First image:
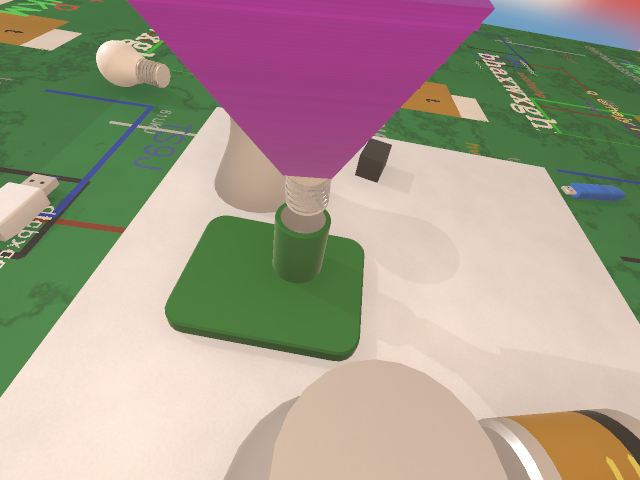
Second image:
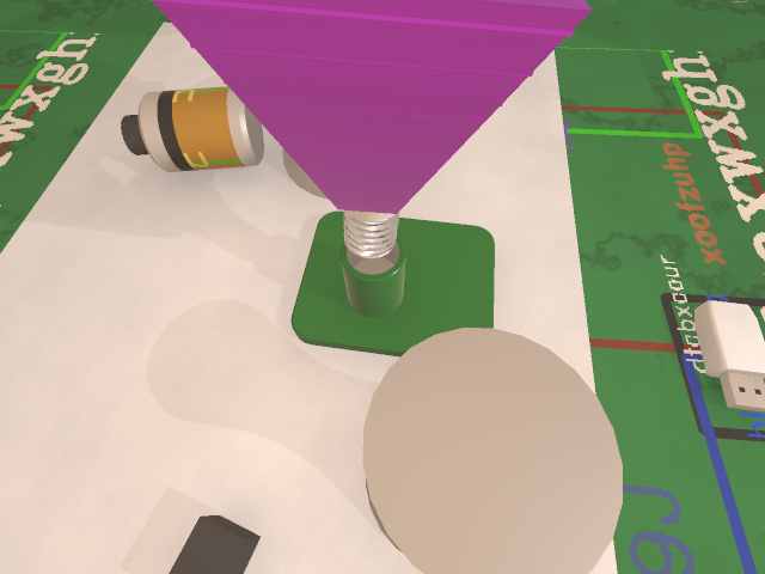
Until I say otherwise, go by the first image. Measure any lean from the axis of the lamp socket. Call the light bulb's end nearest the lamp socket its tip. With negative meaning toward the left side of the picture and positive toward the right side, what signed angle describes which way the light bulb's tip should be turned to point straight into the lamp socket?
-4°
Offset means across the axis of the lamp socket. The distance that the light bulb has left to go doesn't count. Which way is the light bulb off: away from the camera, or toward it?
away
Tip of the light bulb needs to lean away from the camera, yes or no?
No
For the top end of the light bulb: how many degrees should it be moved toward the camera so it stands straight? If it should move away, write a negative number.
-7°
